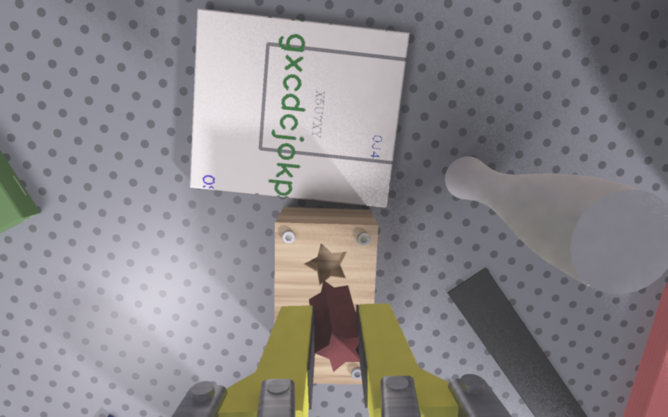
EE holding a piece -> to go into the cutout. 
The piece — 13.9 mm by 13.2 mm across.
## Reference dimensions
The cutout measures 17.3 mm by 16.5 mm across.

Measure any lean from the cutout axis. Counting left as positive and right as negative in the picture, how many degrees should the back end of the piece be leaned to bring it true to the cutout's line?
6°
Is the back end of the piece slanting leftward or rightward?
It slants rightward.
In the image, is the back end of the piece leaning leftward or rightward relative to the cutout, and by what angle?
Rightward, 6°
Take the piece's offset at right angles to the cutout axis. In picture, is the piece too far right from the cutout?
Yes
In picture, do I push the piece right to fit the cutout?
No
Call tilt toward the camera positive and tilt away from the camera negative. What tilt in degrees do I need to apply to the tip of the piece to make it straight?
-9°
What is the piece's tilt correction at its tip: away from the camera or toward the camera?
The tip needs 9° away from the camera.
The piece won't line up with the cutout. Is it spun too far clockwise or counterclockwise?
It's spun 3° too far counterclockwise.
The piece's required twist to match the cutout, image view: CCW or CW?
CW
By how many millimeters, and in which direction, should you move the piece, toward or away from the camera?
2 mm toward the camera
